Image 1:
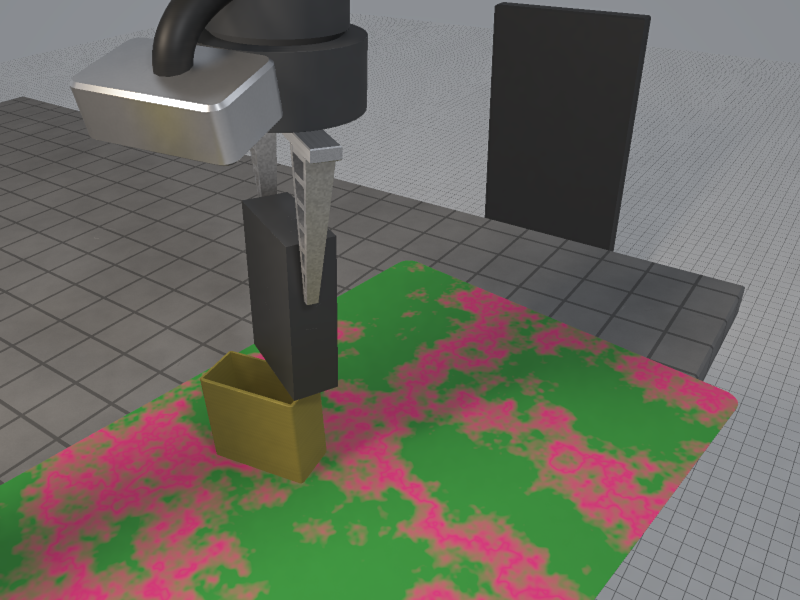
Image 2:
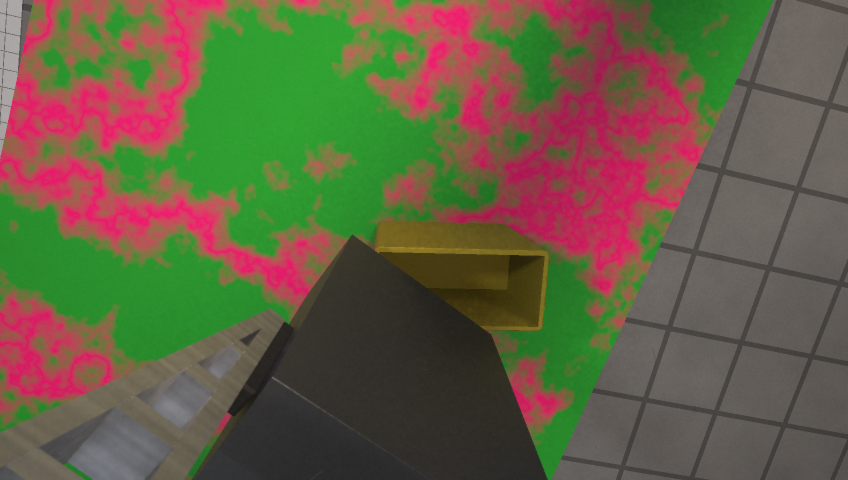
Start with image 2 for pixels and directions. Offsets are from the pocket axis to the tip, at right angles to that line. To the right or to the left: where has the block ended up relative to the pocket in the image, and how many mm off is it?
To the left, 22.2 mm
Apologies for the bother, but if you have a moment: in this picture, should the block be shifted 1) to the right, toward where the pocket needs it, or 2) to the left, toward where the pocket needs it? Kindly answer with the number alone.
1
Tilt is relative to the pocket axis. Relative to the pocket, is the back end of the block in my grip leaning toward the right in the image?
No
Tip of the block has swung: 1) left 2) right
2
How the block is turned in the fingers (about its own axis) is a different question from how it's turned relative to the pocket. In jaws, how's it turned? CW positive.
-6°
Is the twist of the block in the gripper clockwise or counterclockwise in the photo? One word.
counterclockwise
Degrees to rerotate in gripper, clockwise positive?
+6°
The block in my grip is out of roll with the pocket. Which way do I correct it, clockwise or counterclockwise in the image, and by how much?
Counterclockwise, by 35°.
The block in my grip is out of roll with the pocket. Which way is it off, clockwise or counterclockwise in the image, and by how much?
Clockwise, by 35°.
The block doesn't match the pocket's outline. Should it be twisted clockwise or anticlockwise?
anticlockwise
